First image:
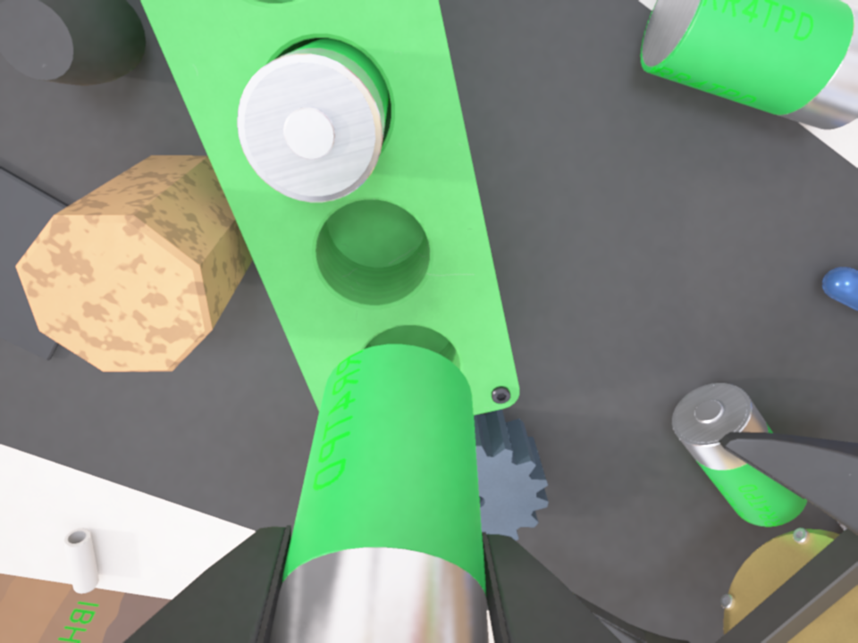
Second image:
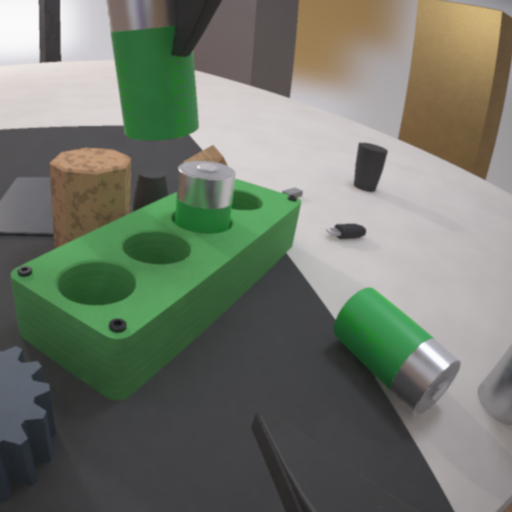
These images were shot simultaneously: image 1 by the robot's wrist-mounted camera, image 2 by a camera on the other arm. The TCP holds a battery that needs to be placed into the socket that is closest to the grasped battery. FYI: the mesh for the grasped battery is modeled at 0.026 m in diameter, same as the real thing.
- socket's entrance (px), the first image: (373, 256)
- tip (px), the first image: (398, 399)
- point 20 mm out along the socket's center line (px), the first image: (368, 291)
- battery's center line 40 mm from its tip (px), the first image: (381, 635)
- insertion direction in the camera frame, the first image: [-0.04, -0.49, 0.87]
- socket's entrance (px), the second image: (156, 245)
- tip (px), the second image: (161, 129)
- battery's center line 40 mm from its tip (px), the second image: (148, 15)
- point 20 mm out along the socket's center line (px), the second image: (159, 200)
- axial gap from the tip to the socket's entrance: 50.8 mm
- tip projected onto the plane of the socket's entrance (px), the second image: (155, 256)
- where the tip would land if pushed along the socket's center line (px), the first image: (399, 277)
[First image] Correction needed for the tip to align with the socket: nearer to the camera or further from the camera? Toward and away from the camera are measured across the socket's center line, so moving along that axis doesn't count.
nearer
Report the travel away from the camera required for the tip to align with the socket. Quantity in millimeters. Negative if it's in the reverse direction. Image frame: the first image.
-5.5
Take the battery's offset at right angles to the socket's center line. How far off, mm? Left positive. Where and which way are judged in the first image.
-7.0 mm
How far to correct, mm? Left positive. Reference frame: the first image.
7.0 mm
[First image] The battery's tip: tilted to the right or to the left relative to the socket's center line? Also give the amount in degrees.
right, 2.1°
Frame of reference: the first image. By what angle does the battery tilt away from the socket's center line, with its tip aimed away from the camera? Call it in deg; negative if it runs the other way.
-8.4
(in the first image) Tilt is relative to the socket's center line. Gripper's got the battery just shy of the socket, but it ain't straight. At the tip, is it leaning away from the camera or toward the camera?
Toward
